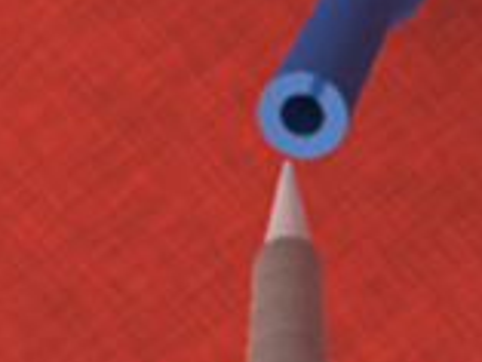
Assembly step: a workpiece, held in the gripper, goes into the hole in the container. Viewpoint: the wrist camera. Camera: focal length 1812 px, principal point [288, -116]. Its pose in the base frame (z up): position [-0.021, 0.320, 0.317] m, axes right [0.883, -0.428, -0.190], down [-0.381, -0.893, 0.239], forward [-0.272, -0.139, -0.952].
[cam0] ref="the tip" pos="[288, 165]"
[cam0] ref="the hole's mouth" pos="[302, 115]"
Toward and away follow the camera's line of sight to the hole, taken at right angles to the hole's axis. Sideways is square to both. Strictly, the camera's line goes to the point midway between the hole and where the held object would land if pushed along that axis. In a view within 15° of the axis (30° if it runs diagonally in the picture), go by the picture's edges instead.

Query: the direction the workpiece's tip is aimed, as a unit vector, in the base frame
[-0.25, -0.09, -0.96]
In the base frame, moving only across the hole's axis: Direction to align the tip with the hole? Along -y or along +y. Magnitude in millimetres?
+y, 3.1 mm
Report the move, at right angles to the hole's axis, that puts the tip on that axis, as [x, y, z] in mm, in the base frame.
[1.6, 3.1, 0.0]
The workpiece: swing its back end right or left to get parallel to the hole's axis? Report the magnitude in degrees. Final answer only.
left, 5°
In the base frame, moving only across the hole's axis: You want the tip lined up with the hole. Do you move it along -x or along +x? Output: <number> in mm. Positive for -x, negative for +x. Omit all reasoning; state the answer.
-1.6
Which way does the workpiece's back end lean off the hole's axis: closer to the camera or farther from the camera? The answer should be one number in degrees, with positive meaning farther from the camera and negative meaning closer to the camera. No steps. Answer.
-14
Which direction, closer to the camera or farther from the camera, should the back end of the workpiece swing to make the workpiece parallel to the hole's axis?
farther
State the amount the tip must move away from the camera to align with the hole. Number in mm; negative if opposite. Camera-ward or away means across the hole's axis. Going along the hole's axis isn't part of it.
-3.2
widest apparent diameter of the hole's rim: 46 px
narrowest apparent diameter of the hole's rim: 42 px
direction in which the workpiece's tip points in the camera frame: [0.00, -0.06, 1.00]
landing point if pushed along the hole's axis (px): [301, 138]
